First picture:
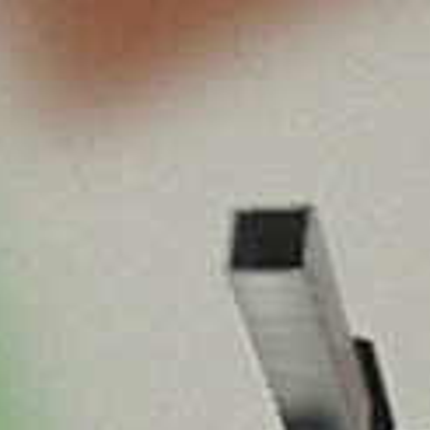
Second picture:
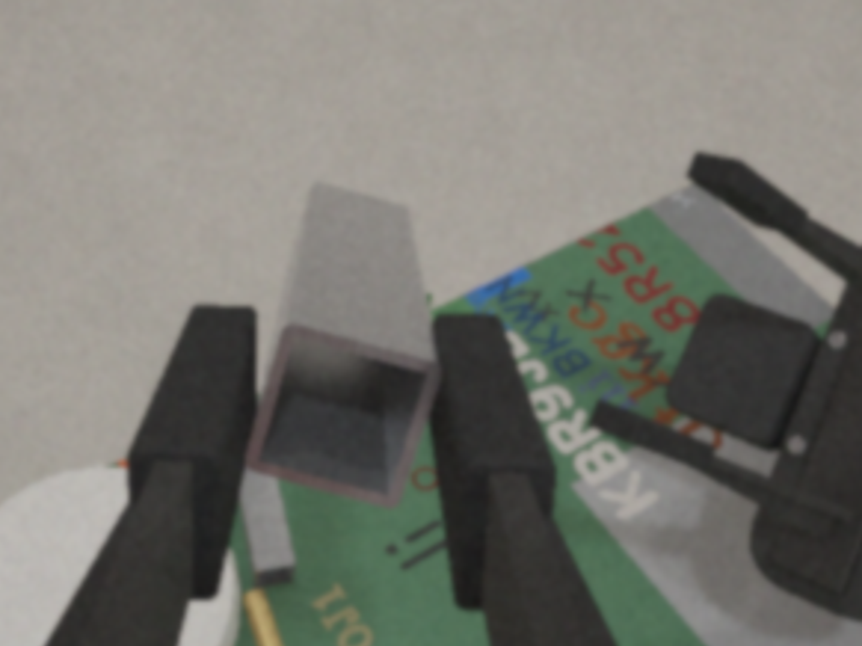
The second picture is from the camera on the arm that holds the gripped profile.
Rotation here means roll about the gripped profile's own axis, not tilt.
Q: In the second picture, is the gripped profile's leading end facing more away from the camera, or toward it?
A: Away
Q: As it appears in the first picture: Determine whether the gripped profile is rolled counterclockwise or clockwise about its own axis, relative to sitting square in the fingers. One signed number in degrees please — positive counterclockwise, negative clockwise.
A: 14
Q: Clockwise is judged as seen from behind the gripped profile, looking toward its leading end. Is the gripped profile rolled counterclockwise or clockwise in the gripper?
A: Clockwise
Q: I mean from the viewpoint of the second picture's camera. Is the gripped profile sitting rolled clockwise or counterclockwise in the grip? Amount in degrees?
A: 14° clockwise
